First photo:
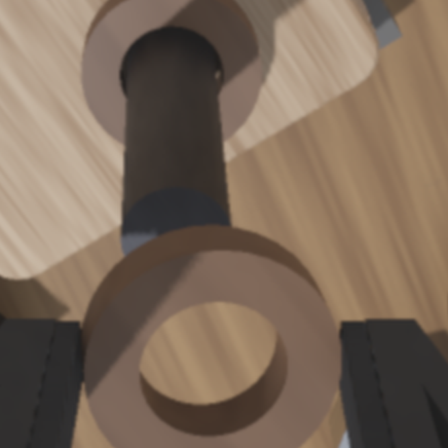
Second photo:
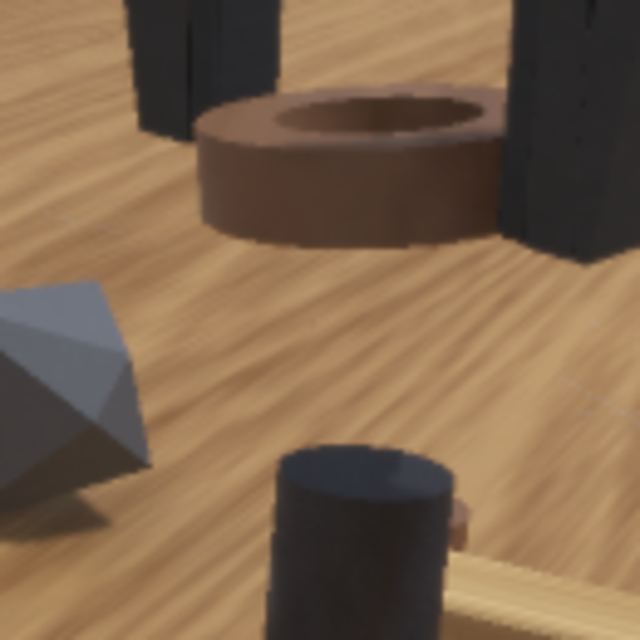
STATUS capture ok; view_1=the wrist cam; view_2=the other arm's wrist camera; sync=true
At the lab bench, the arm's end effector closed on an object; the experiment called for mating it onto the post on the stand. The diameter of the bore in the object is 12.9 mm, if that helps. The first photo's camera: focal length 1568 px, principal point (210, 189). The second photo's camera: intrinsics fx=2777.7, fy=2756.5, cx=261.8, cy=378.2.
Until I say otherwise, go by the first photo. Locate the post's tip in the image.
(176, 238)
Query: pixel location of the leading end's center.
(205, 339)
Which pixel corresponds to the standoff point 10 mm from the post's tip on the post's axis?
(178, 287)
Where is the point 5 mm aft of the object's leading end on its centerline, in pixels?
(212, 365)
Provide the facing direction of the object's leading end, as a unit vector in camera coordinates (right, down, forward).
[-0.13, -0.35, 0.93]
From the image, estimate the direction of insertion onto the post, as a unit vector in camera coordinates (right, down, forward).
[-0.03, -0.43, 0.90]
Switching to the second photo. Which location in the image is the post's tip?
(366, 471)
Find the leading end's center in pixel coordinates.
(382, 210)
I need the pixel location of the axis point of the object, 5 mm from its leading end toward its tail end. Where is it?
(379, 130)
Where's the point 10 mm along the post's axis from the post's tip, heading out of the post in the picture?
(380, 316)
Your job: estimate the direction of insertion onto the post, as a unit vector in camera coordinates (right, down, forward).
[-0.08, 0.96, 0.28]
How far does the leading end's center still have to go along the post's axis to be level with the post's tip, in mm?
16.0 mm
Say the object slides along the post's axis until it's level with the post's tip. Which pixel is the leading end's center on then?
(360, 456)
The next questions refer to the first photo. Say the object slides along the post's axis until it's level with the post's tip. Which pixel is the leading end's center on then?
(200, 256)
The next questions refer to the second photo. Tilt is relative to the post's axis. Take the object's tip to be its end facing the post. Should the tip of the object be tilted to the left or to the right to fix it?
The tip should be tilted to the left.
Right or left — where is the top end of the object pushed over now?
It is pushed over to the left.
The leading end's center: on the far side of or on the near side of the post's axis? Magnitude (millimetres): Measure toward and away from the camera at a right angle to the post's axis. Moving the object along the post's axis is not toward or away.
3.1 mm to the far side
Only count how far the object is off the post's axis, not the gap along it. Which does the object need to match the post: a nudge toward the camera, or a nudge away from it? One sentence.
It needs a nudge toward the camera.
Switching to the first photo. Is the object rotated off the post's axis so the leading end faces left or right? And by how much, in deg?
5.8 degrees left
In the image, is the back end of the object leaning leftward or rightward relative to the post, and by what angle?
Rightward, 5.8°
